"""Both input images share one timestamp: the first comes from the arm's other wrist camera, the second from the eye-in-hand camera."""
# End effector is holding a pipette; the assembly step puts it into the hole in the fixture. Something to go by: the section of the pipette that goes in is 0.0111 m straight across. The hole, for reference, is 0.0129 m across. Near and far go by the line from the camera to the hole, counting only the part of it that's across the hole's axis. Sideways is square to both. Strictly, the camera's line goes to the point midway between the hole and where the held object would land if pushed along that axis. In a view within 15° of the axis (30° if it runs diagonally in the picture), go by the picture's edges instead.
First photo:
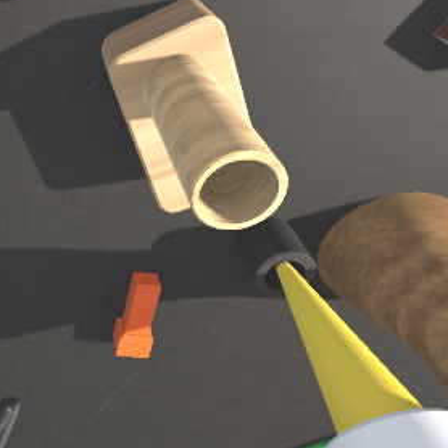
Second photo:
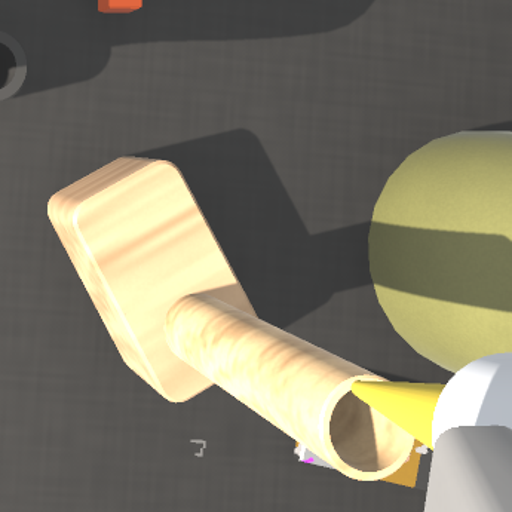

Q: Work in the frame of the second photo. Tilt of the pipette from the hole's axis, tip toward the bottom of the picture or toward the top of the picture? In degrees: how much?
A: Down, 4 deg
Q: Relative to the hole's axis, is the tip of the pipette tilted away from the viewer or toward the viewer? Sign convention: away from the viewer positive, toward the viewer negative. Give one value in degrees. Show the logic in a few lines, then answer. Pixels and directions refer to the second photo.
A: Tip at (359, 388)
20 mm back along its center line: (443, 418)
If it were straight, that would be at (469, 445)
The difference has a component of 32.2 px toward the viewer
At about 8.25 px/mm, that's 32.2 / 8.25 = 3.9 mm
Its back end leans asin(3.9 / 20) = 11° that way, so its tip points away from the viewer
=> 11
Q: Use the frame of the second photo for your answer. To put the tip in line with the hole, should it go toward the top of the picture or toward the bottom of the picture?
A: Down
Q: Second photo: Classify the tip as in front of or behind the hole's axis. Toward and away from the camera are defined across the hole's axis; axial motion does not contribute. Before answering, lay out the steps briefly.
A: The second photo: tip at (359, 388), hole at (369, 428)
The first photo: tip at (283, 267), hole at (238, 193)
Let g be the gap along the axis, d the offset away from the second photo's camera, and s the offset downward in the second photo
s ≈ -4.4 mm
In the second photo it looks -3.1 mm out along the axis: 0.62 g + 0.79 d + 0.02 s = -3.1
In the first photo it looks 14.8 mm out along the axis: 0.54 g - 0.77 d - 0.33 s = 14.8
Solving: g = 9.1 mm, d = -11.0 mm
=> In front
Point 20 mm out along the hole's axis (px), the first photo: (275, 256)
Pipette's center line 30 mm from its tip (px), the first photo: (379, 421)
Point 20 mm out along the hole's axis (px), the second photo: (471, 488)
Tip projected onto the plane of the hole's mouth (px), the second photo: (321, 368)
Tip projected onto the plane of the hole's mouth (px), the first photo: (266, 239)
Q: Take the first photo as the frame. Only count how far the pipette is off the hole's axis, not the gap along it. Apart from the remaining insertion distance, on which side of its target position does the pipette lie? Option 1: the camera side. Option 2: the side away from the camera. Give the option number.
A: 2
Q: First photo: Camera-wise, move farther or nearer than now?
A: Nearer
